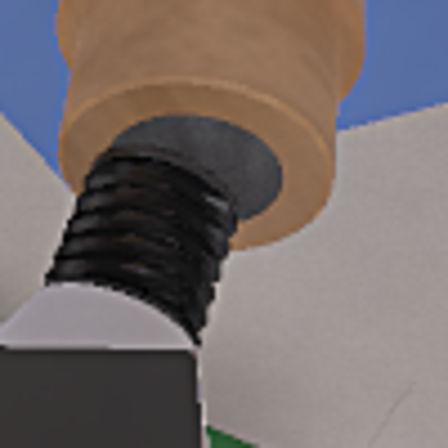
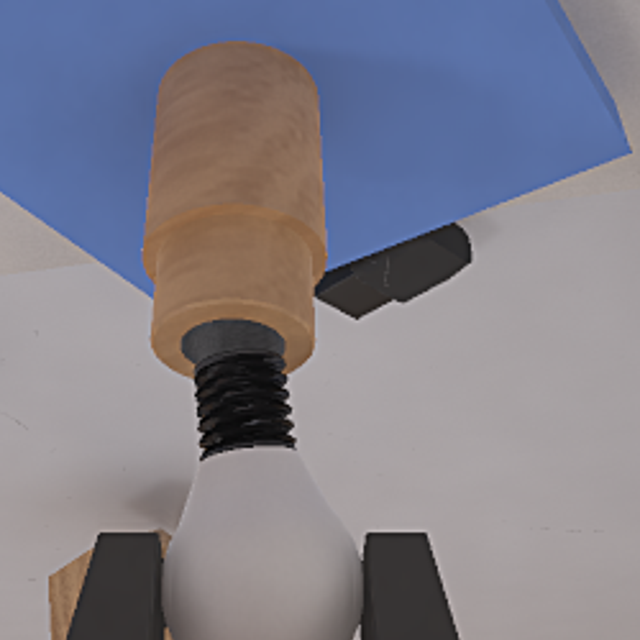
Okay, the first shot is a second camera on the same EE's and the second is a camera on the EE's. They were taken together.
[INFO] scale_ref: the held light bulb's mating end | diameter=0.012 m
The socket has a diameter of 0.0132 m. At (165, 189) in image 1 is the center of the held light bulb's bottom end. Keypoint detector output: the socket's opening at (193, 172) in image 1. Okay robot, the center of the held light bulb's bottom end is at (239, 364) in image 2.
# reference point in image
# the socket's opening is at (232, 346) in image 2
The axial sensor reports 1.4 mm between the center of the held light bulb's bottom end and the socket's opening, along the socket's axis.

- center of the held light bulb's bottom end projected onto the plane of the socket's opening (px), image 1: (167, 174)
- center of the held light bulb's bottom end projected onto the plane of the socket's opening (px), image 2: (239, 354)
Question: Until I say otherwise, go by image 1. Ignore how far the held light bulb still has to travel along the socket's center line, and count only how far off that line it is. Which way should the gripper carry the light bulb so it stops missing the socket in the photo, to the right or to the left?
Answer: It should carry it to the right.
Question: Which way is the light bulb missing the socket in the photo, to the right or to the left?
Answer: It's missing it to the left.
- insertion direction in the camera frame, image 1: [0.15, -0.67, 0.73]
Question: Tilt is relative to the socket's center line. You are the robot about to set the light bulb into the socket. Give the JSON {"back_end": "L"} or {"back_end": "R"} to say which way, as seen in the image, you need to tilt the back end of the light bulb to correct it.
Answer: {"back_end": "R"}
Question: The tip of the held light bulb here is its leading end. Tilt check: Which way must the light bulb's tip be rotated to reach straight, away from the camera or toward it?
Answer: The tip must be rotated 6° away from the camera.
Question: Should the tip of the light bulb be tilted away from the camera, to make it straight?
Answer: Yes
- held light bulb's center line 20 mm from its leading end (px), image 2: (256, 529)
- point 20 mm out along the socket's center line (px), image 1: (165, 416)
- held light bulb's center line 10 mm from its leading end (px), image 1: (122, 306)
